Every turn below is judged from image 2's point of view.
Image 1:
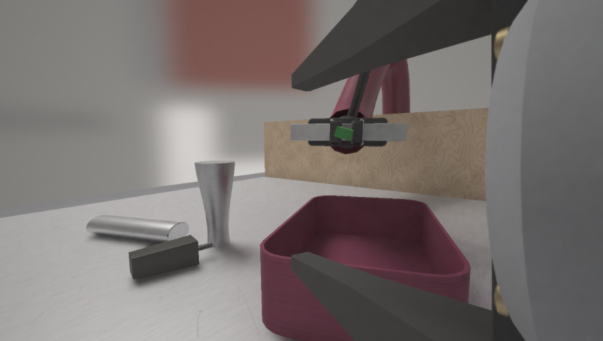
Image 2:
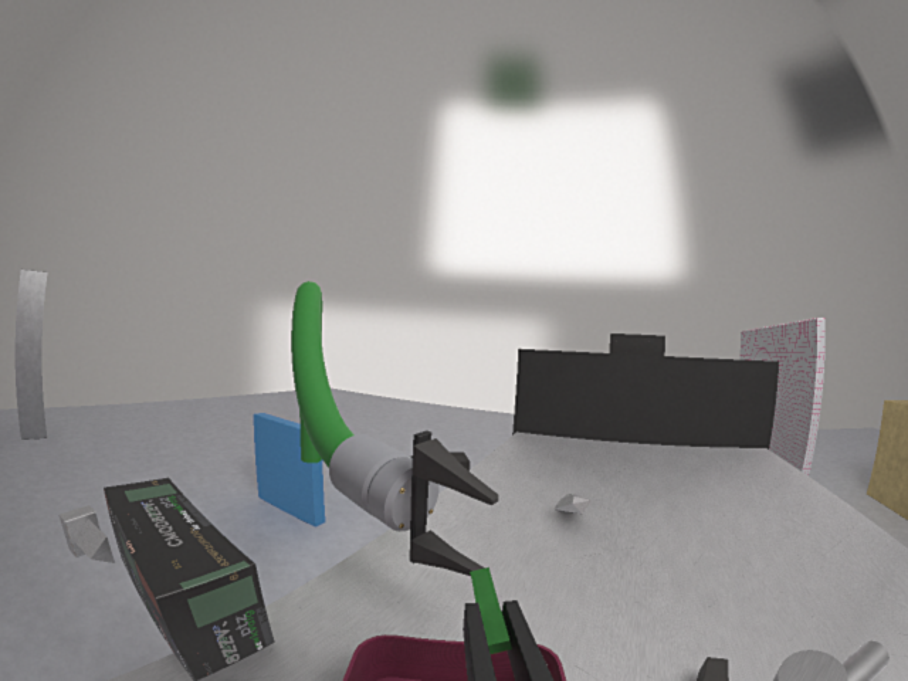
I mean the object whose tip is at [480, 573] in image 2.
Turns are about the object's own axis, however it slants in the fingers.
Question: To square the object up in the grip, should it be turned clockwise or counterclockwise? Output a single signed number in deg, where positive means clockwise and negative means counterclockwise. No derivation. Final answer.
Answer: 16
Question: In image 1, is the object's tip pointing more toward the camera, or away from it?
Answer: Toward
